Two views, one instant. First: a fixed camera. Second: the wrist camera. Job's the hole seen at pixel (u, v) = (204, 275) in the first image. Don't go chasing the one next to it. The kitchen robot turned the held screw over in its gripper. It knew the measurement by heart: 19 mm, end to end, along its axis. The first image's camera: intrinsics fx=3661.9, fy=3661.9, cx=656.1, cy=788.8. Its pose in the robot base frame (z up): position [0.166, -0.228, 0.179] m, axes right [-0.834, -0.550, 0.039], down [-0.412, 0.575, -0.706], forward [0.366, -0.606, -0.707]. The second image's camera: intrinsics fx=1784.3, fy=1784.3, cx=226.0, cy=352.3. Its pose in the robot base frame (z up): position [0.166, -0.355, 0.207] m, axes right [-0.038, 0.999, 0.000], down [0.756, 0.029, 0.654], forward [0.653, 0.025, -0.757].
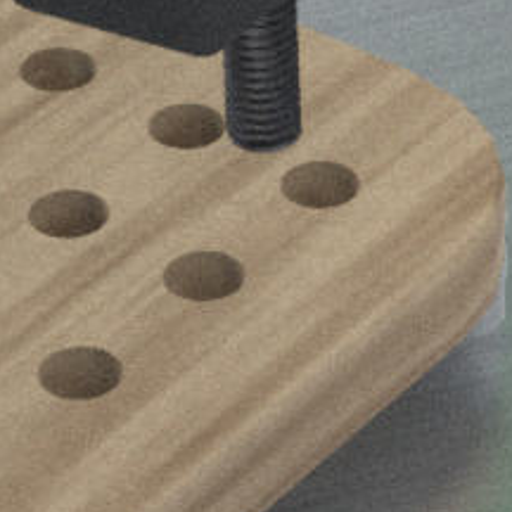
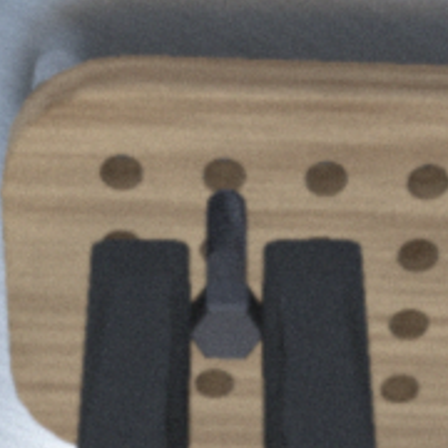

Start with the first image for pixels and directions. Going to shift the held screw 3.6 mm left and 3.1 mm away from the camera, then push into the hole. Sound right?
Yes. It's already straight, so go ahead.
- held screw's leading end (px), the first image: (264, 133)
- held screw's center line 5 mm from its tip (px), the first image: (260, 51)
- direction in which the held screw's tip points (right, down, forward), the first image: [-0.04, 0.71, 0.71]
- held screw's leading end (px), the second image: (226, 204)
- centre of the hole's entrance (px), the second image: (224, 176)
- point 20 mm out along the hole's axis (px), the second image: (223, 299)
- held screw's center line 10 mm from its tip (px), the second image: (226, 268)
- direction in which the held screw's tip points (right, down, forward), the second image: [0.00, -0.65, 0.76]
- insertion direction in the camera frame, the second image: [0.00, -0.65, 0.76]
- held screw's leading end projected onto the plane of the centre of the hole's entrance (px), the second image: (226, 137)
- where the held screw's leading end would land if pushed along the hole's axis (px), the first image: (271, 307)
